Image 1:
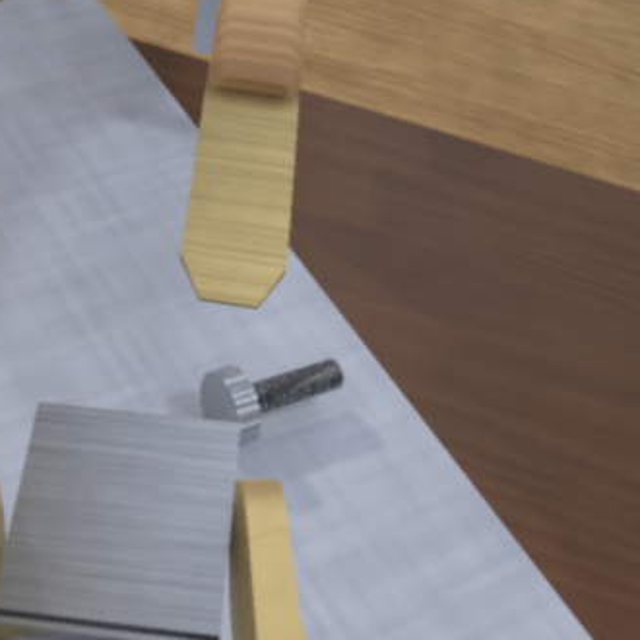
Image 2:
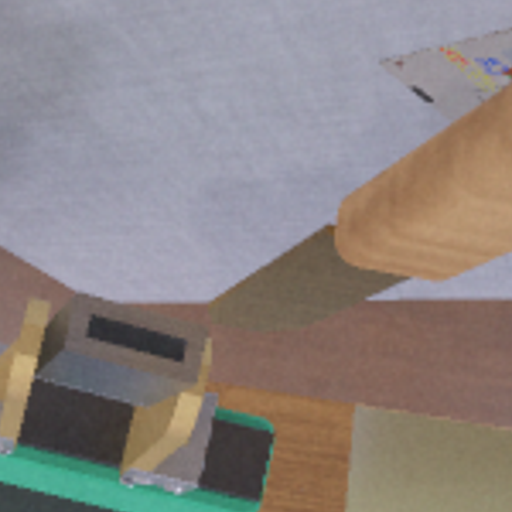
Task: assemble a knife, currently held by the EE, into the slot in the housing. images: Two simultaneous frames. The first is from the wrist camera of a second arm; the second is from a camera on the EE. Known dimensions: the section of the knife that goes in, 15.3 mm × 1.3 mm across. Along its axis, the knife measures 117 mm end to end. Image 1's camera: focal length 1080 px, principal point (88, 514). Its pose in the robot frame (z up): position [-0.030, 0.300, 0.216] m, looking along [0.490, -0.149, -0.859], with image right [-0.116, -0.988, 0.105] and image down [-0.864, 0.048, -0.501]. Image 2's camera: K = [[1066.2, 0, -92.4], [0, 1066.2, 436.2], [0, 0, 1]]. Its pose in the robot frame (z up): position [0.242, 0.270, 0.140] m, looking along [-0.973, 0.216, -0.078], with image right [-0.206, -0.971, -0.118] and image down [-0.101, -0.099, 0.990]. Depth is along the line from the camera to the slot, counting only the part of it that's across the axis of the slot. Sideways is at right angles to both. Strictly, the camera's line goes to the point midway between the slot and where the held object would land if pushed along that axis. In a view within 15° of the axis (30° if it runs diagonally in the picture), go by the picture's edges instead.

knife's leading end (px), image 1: (228, 303)
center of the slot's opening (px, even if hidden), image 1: (138, 440)
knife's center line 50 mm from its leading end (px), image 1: (253, 84)
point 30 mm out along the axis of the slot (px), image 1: (164, 274)
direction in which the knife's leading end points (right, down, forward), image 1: [-0.15, 0.83, -0.54]
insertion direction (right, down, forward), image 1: [-0.15, 0.83, -0.54]
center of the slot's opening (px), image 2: (137, 338)
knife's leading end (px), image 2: (237, 325)
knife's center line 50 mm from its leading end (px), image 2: (402, 234)
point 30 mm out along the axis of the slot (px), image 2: (191, 300)
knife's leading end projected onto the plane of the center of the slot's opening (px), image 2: (185, 354)
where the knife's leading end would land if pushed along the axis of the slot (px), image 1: (212, 445)
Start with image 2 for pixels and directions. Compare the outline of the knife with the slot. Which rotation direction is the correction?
Clockwise
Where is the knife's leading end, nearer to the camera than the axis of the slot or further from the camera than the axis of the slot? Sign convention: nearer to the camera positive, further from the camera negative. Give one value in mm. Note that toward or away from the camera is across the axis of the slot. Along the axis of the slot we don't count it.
-6.2
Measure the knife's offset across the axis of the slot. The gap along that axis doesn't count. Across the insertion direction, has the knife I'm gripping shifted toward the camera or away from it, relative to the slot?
It has shifted away from the camera.
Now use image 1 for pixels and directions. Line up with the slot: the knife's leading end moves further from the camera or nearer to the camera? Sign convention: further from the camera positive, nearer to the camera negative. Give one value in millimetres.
0.9
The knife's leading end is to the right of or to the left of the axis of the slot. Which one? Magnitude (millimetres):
right, 9.4 mm
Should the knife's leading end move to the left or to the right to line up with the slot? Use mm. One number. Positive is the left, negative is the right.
9.4
